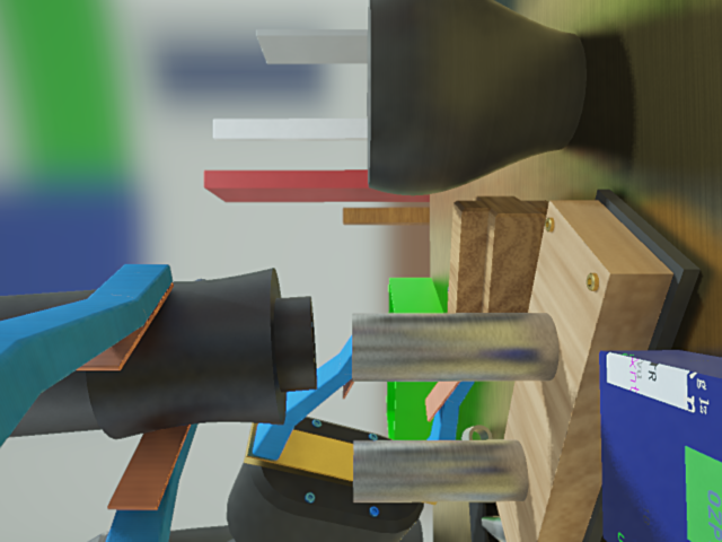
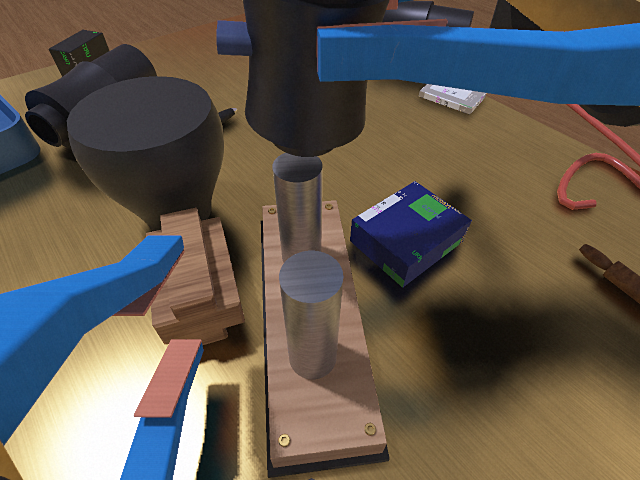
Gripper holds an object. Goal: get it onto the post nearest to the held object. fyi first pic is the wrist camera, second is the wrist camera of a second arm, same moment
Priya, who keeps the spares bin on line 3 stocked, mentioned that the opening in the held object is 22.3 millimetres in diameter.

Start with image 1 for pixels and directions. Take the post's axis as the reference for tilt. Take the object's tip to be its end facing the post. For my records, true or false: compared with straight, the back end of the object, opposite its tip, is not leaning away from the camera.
True
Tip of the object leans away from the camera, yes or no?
Yes
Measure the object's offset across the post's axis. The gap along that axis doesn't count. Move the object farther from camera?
Yes
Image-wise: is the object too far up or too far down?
Too far up
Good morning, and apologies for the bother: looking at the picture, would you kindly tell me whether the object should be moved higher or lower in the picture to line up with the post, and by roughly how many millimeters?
Lower, by 1.6 mm
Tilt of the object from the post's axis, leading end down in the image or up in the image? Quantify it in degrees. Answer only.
up, 4°
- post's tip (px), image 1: (352, 347)
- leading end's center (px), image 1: (314, 342)
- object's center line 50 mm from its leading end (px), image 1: (142, 355)
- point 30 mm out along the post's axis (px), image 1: (254, 347)
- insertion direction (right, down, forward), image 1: [1.00, 0.00, 0.01]
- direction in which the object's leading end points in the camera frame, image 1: [1.00, -0.07, 0.07]
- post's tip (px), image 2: (297, 165)
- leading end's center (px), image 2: (304, 135)
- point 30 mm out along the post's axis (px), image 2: (294, 99)
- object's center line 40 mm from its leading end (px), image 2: (312, 32)
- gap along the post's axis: 11.2 mm
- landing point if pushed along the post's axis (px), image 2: (304, 158)
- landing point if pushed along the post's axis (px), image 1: (352, 342)
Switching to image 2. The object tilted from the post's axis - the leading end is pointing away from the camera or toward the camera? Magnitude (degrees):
away, 1°
